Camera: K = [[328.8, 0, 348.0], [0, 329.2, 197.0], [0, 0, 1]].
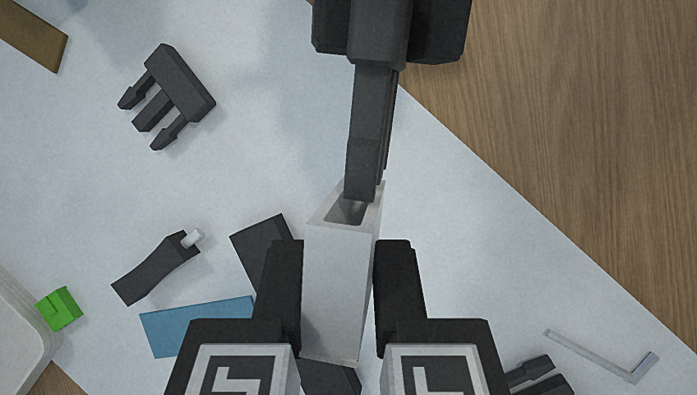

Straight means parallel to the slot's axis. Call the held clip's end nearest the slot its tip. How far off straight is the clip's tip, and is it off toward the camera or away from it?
3°, away from the camera
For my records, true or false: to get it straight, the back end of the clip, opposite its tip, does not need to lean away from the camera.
False
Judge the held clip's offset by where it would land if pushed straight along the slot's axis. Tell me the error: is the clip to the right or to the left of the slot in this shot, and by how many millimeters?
To the right, 3.0 millimeters
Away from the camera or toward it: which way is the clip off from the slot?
away
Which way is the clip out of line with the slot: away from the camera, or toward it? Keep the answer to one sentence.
It is out of line away from the camera.
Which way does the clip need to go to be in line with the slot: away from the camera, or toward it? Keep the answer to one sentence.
It needs to go toward the camera.
